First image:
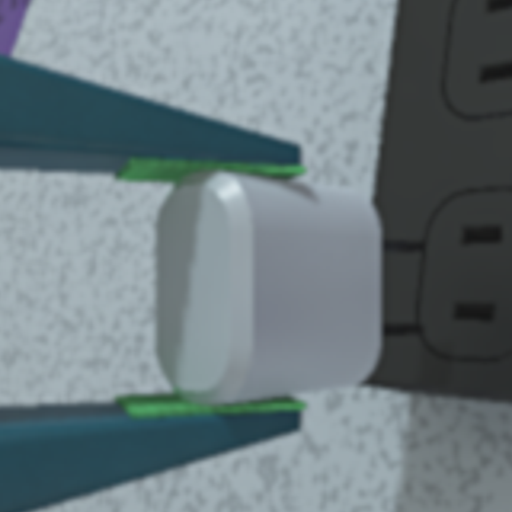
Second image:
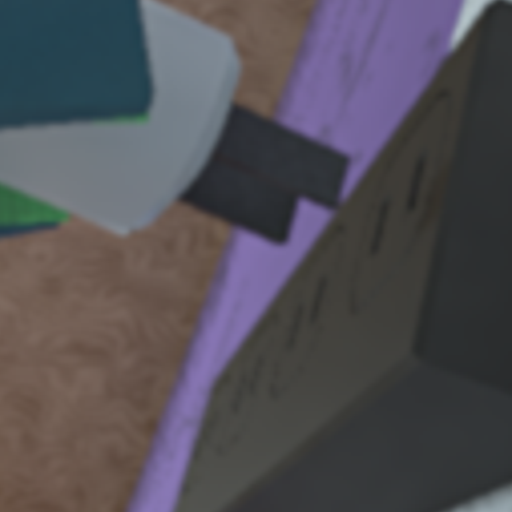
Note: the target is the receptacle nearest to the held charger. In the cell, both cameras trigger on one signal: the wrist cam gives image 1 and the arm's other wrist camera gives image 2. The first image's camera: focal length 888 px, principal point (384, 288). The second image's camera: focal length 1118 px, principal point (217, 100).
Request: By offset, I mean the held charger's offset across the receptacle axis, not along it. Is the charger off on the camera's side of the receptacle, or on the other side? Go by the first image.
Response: the other side
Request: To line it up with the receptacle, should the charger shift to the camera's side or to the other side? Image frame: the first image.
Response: the camera's side
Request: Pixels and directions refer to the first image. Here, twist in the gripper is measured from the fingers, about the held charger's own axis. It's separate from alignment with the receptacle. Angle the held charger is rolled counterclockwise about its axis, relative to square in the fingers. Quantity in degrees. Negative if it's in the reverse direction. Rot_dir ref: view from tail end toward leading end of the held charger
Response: 0
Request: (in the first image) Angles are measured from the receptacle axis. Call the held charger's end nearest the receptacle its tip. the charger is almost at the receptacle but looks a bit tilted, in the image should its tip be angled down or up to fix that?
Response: its tip should be angled down.
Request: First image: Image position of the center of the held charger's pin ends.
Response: (409, 287)
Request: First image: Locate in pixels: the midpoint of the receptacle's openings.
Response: (477, 273)
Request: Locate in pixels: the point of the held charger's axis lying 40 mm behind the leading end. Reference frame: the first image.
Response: (207, 287)
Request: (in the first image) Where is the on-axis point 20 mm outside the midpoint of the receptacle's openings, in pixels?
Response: (402, 245)
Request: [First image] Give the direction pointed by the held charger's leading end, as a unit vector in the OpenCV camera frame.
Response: [0.64, 0.00, 0.77]
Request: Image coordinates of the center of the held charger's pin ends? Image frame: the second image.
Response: (316, 204)
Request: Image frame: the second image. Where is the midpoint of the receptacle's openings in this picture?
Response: (397, 203)
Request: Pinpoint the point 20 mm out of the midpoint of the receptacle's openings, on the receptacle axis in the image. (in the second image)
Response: (236, 145)
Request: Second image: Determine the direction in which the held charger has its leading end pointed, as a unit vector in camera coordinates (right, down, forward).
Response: [0.89, 0.41, 0.19]
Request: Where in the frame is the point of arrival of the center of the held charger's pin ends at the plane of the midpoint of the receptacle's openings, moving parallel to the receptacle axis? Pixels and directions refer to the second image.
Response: (399, 234)
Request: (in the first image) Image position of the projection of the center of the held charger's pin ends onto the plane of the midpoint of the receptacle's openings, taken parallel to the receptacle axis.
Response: (444, 298)
